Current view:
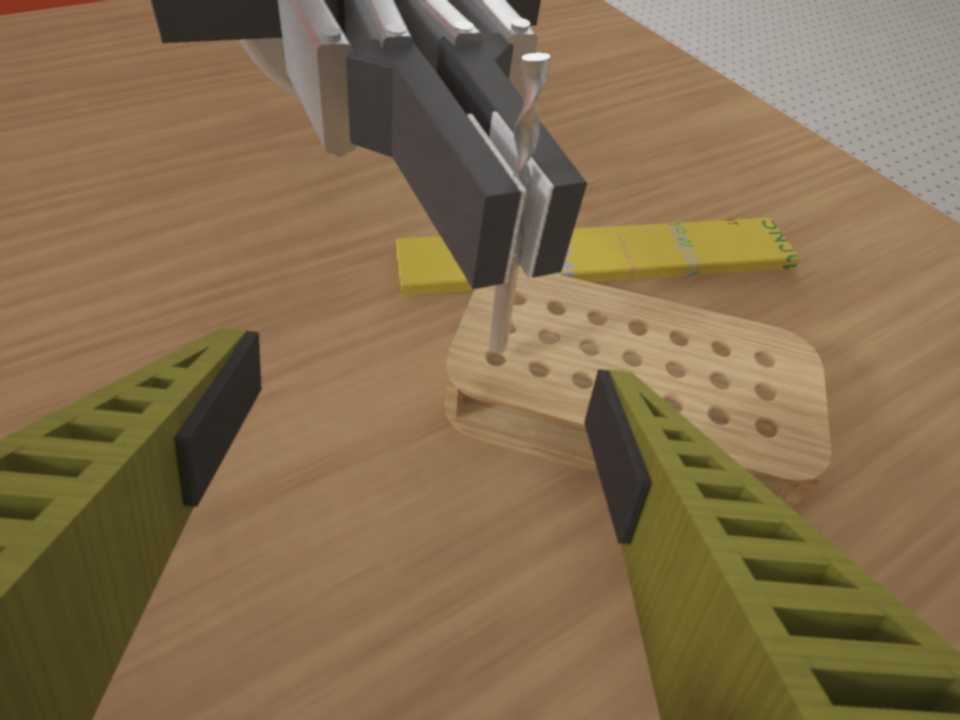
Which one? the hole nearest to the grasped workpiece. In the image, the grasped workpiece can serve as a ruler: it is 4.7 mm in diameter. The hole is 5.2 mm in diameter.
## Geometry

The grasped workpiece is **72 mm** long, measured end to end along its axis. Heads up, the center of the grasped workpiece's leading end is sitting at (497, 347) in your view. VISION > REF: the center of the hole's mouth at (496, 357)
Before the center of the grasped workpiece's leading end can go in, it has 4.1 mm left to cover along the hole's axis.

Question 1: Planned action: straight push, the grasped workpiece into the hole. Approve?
Yes. It's lined up and straight, so guide it straight in.

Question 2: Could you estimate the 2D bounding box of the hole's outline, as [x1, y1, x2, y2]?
[486, 349, 506, 365]

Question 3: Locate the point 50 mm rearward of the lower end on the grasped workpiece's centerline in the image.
(520, 175)

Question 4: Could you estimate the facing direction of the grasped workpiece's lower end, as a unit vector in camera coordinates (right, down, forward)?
[-0.06, 0.63, 0.77]

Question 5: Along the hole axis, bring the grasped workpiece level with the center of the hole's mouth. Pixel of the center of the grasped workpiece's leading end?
(496, 357)
